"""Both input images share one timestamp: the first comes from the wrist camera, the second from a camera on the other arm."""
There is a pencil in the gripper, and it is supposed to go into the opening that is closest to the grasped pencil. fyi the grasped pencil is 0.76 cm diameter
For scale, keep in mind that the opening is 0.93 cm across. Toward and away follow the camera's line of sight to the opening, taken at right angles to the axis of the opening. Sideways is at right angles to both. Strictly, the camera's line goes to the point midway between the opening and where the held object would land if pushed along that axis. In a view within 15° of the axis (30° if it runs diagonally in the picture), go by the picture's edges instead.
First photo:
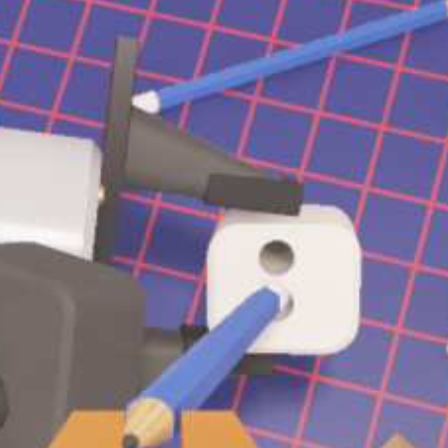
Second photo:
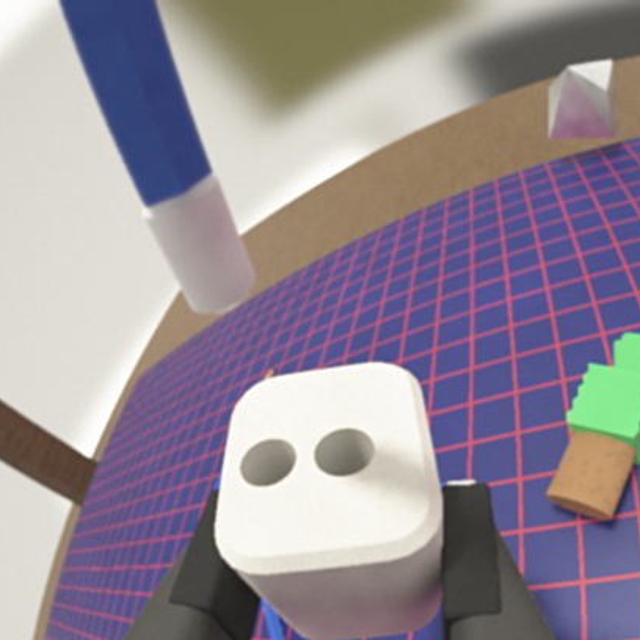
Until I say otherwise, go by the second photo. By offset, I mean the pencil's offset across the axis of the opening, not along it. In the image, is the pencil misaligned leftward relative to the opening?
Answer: No
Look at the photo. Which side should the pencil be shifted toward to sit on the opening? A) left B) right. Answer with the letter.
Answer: A
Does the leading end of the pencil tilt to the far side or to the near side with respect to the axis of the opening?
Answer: Far side
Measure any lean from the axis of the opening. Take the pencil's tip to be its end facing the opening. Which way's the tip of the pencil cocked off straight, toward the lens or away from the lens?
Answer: Away
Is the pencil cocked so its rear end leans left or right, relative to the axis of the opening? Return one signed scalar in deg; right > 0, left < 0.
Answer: -6
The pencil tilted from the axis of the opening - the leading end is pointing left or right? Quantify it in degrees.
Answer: Right, 6°
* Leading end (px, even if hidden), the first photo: [273, 294]
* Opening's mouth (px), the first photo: [276, 258]
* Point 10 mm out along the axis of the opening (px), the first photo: [276, 264]
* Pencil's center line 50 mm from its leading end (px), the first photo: [239, 329]
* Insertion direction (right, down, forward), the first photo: [0.11, -0.28, 0.95]
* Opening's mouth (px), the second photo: [267, 461]
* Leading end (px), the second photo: [225, 296]
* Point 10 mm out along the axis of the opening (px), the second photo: [246, 417]
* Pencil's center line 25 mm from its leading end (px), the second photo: [132, 78]
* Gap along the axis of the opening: 28.7 mm
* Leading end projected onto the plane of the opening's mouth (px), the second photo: [289, 459]
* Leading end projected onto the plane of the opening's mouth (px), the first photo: [275, 271]
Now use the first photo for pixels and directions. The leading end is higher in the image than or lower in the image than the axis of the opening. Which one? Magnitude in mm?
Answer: Lower, 3.5 mm
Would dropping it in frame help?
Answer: No
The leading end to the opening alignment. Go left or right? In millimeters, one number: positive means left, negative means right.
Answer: -0.2
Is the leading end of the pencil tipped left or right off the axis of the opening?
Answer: Right
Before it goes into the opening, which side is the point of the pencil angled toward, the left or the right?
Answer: It's angled toward the right.
